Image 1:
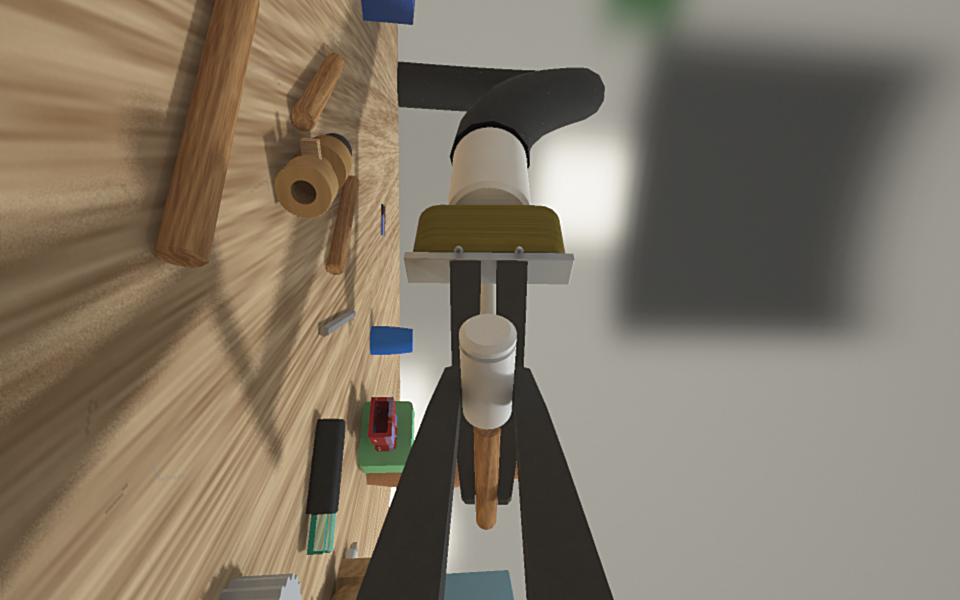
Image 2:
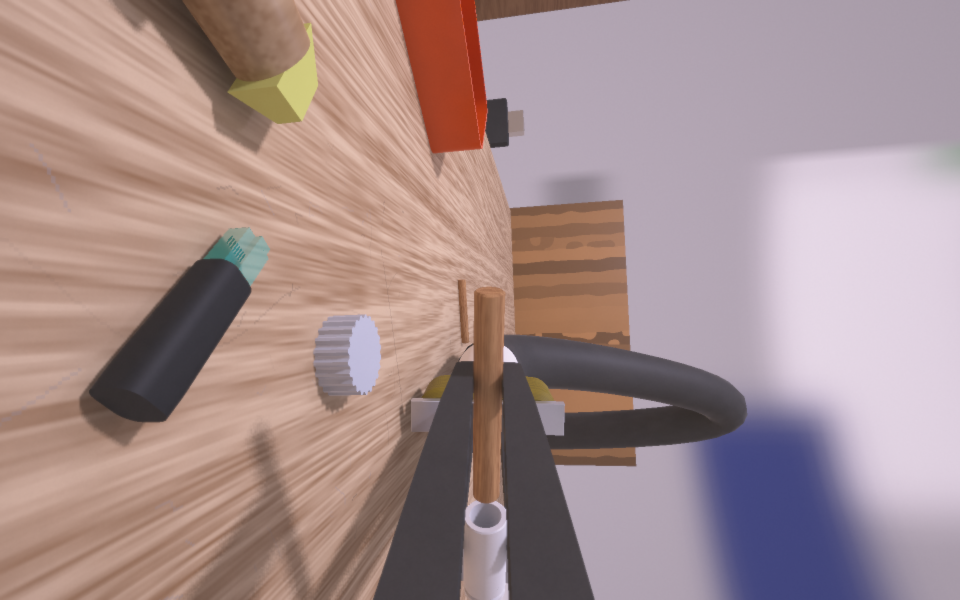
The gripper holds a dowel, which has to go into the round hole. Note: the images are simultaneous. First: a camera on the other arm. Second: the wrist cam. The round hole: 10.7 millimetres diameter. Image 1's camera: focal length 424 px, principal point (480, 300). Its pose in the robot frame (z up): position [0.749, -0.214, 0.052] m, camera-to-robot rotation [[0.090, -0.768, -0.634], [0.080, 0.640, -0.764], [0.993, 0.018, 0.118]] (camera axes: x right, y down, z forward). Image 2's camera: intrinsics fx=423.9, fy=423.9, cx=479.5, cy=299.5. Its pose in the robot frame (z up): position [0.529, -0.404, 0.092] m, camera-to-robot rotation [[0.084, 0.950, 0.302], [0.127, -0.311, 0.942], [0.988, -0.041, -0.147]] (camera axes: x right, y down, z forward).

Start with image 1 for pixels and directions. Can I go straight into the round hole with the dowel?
Yes. It's lined up and straight, so slide it straight in.

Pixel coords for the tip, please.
(487, 424)

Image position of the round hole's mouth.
(487, 408)

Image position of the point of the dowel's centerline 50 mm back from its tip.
(486, 497)

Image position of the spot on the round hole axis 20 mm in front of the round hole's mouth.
(486, 444)

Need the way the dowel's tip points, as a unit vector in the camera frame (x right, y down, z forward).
[0.00, -0.77, -0.64]

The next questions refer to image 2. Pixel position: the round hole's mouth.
(485, 515)

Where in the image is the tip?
(486, 494)

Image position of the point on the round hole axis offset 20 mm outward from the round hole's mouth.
(486, 465)

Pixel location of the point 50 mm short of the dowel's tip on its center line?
(488, 357)

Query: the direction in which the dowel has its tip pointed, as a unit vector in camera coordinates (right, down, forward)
[-0.01, 0.95, 0.31]

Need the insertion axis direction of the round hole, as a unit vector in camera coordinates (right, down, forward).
[-0.01, 0.95, 0.31]

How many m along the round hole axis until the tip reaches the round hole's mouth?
0.0084 m

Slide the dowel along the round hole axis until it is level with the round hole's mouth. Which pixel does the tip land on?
(485, 515)

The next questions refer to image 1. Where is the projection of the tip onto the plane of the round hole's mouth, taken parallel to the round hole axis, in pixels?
(487, 408)
